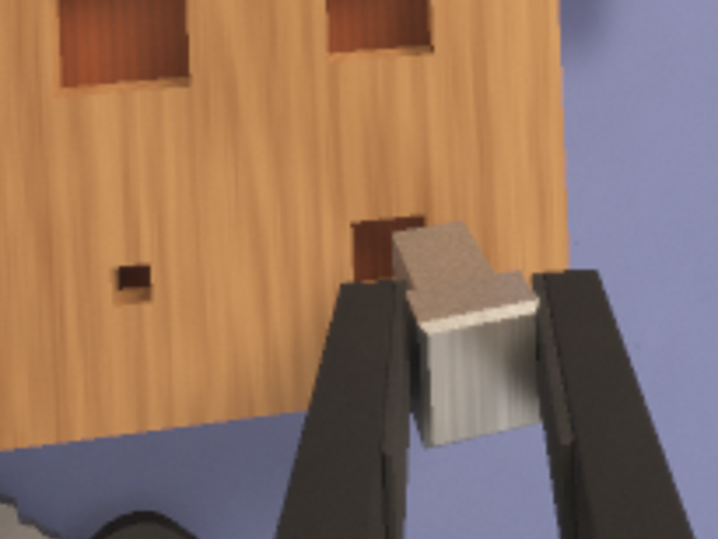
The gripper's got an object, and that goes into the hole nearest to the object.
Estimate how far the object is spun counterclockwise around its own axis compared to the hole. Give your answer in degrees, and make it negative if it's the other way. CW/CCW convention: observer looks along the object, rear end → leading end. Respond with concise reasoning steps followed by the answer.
Across its leading end, its midline runs from (395, 268) to (461, 255)
Matched to the hole, that would run from (395, 267) to (461, 255)
So it's rolled about 0°
=> 0

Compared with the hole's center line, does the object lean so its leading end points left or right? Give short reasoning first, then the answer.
Leading end at (428, 261)
30 mm back along its center line: (482, 373)
If it were straight, that would be at (453, 378)
The difference has a component of 29.2 px right
At about 7.77 px/mm, that's 29.2 / 7.77 = 3.8 mm
Its rear end leans asin(3.8 / 30) = 7° that way, so its leading end points left
=> left
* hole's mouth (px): (390, 255)
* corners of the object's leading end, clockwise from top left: (393, 233), (459, 222), (463, 289), (397, 302)
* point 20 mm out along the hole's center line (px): (399, 325)
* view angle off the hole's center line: 27°
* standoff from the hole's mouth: 4.3 mm
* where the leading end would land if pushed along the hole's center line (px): (425, 248)
